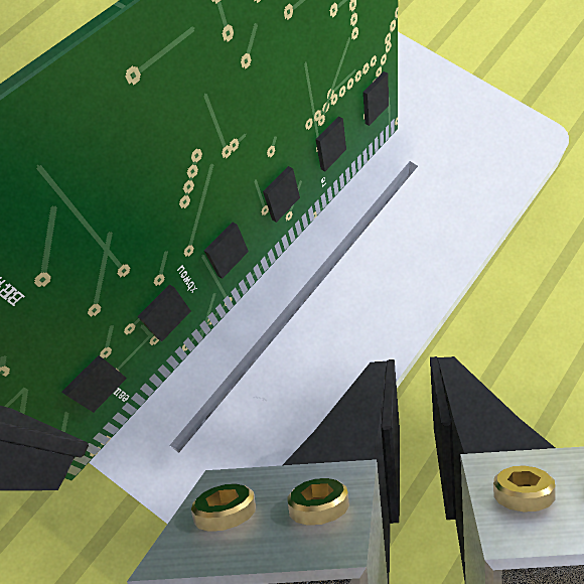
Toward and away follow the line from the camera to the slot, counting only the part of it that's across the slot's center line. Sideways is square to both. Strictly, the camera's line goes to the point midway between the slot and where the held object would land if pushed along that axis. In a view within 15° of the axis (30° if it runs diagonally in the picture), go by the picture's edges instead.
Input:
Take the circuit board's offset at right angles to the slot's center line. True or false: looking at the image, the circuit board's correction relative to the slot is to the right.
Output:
True
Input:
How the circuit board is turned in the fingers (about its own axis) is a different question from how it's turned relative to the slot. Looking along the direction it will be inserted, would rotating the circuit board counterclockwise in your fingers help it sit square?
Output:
Yes
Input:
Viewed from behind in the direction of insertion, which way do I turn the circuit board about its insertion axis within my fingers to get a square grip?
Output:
Anticlockwise
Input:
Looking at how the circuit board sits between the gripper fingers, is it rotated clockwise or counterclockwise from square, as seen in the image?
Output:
Clockwise
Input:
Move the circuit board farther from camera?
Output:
Yes
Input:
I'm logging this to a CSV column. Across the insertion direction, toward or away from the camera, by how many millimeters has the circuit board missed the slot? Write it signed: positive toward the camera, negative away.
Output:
7.0
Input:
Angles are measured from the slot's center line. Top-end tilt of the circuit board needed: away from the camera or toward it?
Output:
The top end needs tilting 7° toward the camera.
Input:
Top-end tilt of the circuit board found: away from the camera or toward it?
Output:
The top end is tilted 7° away from the camera.
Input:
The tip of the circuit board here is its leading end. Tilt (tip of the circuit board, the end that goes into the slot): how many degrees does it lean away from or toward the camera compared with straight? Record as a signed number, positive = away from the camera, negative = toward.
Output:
-7°
